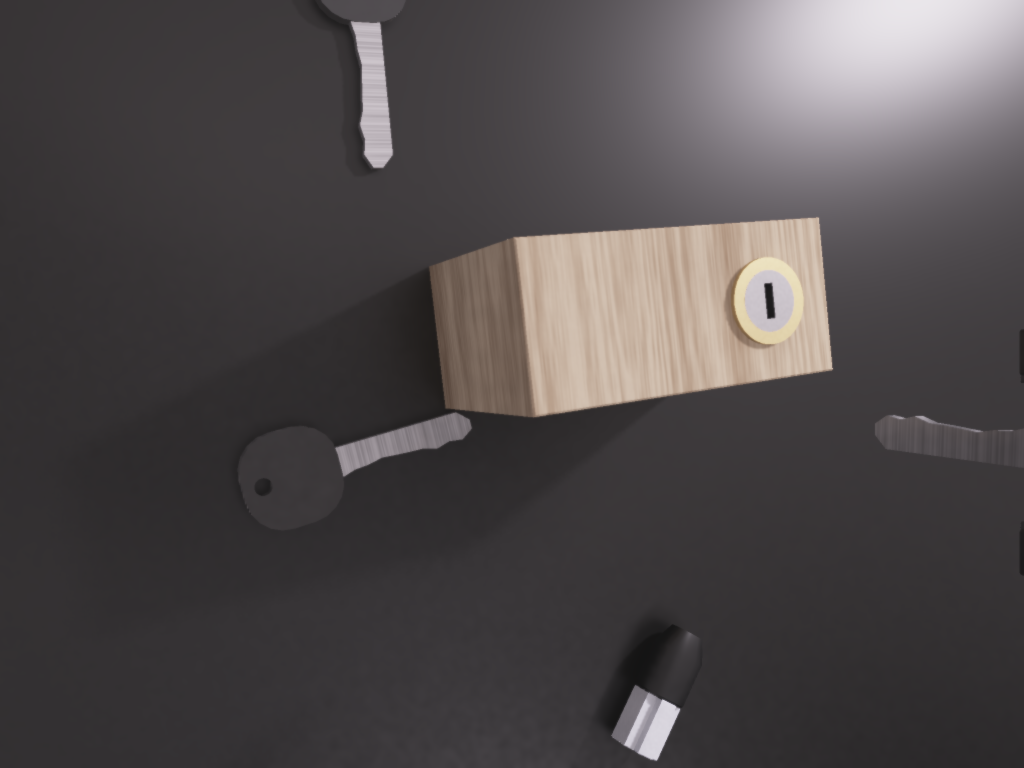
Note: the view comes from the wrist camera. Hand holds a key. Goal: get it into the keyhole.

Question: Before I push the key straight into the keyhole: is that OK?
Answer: No. Turn the key 7° counterclockwise, as seen from its back end. Shift the key 27.7 mm up in the image and 12.2 mm closer to the camera. Then push it straight in.
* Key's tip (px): [878, 428]
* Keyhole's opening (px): [769, 300]
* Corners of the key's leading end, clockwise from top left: [875, 423], [882, 423], [882, 434], [874, 434]
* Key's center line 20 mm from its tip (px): [963, 438]
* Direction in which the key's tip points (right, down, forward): [-0.41, -0.04, 0.91]
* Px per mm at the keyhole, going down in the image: 4.6
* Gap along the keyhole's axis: 18.7 mm
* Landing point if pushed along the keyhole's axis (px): [813, 424]
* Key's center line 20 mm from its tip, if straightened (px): [963, 434]
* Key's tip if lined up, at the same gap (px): [832, 293]
